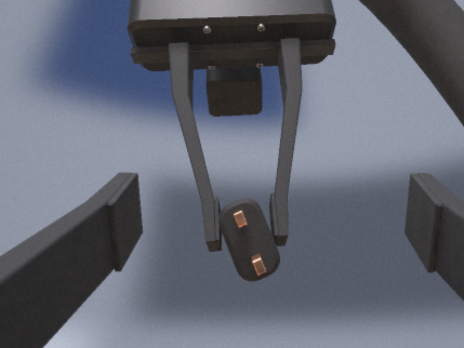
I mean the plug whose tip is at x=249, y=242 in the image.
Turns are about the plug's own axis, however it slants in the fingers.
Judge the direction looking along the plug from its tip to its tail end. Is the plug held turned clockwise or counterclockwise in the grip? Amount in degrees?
Counterclockwise, 18.9 degrees
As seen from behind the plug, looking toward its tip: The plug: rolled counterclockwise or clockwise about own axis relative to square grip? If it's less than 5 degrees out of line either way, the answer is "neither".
Clockwise
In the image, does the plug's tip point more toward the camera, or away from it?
Toward
